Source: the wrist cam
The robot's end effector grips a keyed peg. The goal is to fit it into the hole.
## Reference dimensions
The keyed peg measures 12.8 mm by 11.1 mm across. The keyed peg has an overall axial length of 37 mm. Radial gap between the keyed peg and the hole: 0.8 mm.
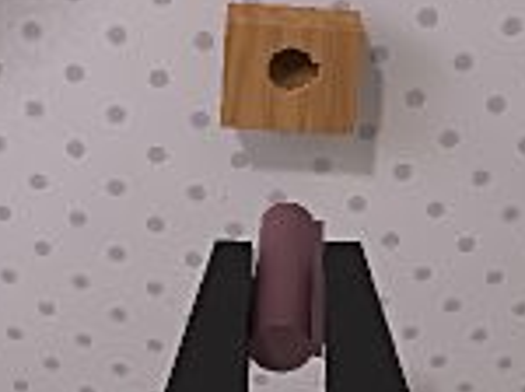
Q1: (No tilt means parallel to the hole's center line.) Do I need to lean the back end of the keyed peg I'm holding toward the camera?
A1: Yes.
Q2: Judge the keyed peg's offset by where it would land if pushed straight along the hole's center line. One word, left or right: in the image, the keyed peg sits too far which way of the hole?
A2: left
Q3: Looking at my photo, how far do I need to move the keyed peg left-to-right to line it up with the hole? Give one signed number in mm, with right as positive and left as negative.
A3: +2.3 mm
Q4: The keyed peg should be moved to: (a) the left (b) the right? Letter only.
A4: b
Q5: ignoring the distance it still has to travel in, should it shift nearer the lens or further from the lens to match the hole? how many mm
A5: nearer the lens, 1.9 mm
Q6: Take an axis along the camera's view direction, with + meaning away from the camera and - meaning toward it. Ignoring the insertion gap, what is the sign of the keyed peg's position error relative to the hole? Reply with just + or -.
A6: +
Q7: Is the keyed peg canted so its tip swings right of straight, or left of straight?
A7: Right
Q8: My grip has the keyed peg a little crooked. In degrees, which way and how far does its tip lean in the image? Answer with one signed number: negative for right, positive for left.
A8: -3°
